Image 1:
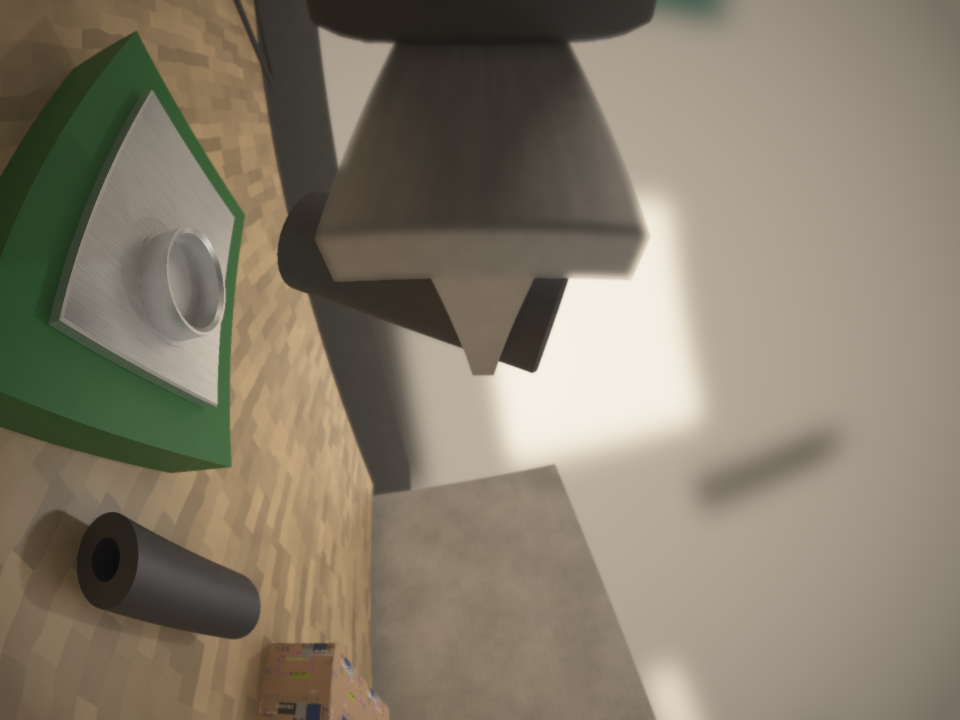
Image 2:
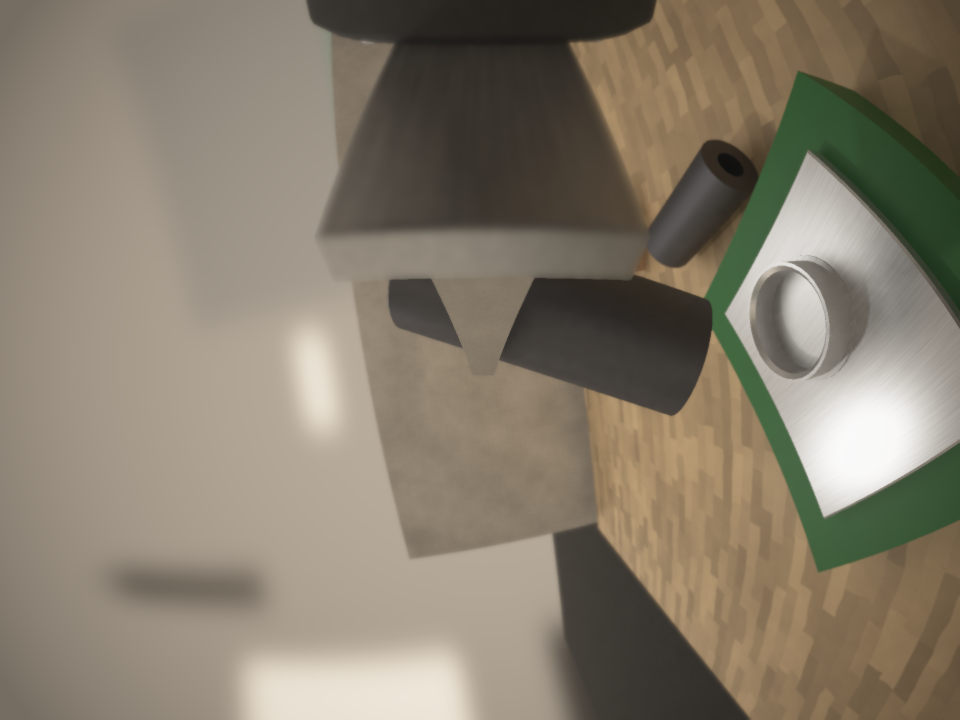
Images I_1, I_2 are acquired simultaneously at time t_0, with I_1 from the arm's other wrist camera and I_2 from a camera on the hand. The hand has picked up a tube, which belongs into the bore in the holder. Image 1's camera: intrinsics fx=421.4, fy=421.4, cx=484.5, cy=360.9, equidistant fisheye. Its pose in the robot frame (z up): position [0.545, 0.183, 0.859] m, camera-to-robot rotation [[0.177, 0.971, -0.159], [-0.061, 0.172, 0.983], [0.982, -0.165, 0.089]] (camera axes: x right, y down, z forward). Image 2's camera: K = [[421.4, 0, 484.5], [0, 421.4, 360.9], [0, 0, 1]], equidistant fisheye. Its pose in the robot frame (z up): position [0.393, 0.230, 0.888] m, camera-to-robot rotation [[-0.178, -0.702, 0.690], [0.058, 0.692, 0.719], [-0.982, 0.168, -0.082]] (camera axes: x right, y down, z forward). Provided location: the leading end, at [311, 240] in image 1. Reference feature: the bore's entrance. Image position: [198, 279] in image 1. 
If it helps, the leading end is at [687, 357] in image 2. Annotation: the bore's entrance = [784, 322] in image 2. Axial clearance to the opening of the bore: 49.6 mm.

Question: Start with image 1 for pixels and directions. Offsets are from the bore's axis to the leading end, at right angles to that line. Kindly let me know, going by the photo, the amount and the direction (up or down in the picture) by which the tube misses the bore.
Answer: Up, 3.8 mm
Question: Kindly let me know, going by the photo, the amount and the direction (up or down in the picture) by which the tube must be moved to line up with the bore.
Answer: Down, 3.8 mm
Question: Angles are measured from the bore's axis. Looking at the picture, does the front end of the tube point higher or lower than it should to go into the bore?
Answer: higher
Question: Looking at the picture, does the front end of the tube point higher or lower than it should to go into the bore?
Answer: higher
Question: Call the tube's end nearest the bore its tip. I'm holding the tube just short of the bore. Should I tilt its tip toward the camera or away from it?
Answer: Toward the camera.
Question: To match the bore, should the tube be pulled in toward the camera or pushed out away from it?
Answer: Pulled in
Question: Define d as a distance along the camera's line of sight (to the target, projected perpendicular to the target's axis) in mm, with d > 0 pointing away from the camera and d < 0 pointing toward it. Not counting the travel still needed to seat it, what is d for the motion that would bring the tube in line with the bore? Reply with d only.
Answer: -3.8
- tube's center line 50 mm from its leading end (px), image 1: [429, 275]
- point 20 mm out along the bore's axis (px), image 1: [240, 267]
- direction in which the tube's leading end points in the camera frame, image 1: [-0.93, -0.33, 0.13]
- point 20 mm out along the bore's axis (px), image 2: [748, 330]
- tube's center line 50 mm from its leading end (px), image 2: [538, 309]
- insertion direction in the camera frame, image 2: [0.98, -0.17, 0.08]
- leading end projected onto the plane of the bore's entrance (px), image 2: [791, 335]
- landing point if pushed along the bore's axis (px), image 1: [201, 268]
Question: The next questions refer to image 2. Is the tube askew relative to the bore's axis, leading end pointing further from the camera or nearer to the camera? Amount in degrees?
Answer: nearer, 15.4°
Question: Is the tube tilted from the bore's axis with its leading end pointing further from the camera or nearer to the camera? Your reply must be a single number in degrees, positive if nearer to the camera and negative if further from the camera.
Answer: 15.4
